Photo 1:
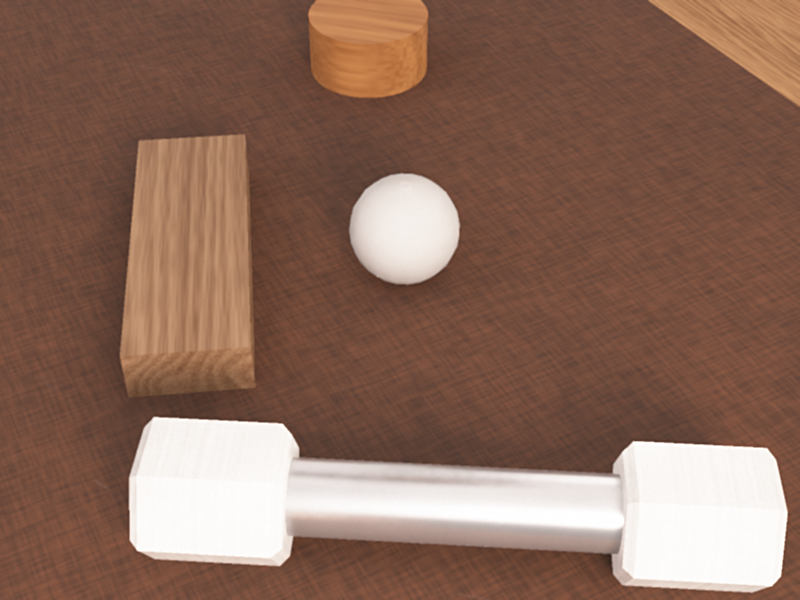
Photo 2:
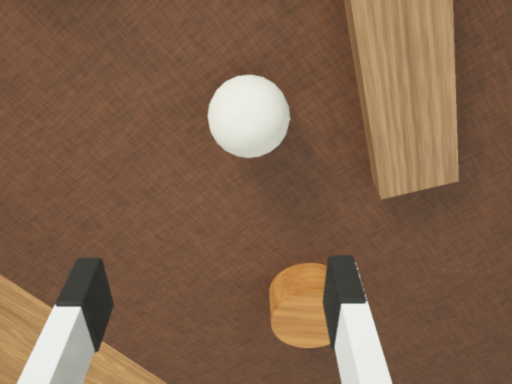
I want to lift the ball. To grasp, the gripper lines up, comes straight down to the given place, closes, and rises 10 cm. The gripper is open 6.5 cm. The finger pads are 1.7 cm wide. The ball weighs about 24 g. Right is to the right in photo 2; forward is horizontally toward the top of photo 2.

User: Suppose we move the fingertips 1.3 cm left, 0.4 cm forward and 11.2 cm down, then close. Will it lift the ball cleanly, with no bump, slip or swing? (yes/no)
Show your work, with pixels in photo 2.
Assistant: Open fingertips: [140, 118] and [268, 117]
Their height above the table: 2.6 cm
Way in: a finger hits the ball at [270, 132].
Answer: no
